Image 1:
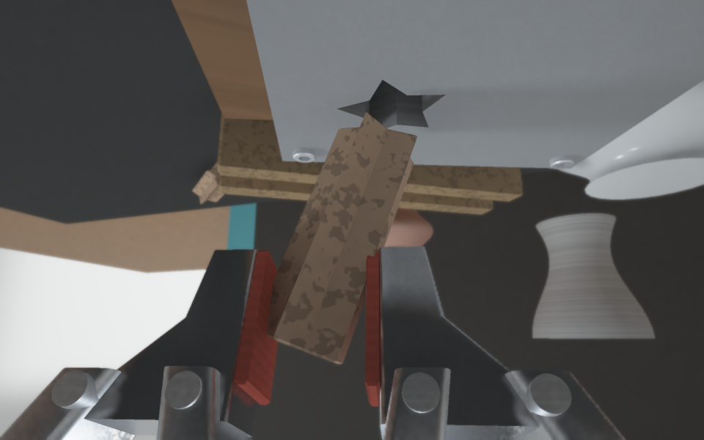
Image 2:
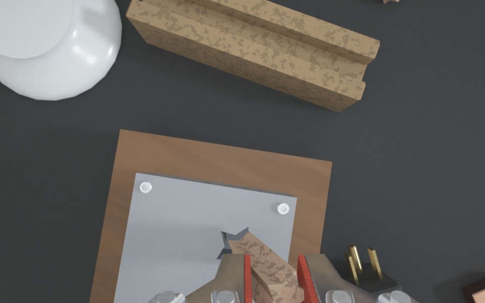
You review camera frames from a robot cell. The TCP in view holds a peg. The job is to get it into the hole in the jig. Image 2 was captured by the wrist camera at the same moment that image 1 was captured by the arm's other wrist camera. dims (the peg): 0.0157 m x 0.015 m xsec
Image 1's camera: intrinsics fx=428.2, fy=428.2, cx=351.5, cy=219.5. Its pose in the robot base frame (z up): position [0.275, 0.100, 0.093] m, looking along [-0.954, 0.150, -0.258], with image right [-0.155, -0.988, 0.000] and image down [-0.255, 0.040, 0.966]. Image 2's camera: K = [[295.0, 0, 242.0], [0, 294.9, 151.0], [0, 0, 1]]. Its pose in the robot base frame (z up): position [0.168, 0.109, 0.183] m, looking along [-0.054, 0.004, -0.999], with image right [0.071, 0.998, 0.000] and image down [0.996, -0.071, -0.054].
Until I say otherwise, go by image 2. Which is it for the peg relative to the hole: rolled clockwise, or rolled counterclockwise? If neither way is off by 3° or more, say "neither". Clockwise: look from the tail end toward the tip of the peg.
Counterclockwise

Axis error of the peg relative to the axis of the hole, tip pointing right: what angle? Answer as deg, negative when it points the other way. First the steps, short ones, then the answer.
Tip at [242, 249]
30 mm back along its center line: [274, 283]
If it were straight, that would be at [242, 276]
The difference has a component of 31.8 px right
At about 3.14 px/mm, that's 31.8 / 3.14 = 10.1 mm
Its tail end leans asin(10.1 / 30) = 20° that way, so its tip points left
=> -20

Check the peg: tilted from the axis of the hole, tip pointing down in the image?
No

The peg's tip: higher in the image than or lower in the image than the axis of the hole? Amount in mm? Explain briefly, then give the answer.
Tip at [242, 249], hole at [237, 248]
Gap along the axis ≈ 5.3 mm
Pushed straight in, it lands at [242, 246]
Its miss has a component of 1.6 px up in the image
Scale that way ≈ 2.34 px/mm
Offset = 1.6 / 2.34 = 0.7 mm
=> Higher, 0.7 mm

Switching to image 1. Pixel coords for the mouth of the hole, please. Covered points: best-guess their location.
[392, 110]

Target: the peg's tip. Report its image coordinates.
[381, 138]

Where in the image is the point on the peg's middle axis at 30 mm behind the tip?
[321, 291]

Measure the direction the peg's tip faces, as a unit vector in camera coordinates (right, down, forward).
[0.34, -0.89, 0.30]

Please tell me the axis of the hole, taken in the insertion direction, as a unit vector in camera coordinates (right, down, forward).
[0.00, -0.97, 0.26]

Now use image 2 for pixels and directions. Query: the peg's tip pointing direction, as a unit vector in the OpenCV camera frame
[-0.34, -0.04, 0.94]

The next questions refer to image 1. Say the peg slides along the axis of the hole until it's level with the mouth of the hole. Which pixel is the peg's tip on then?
[380, 113]
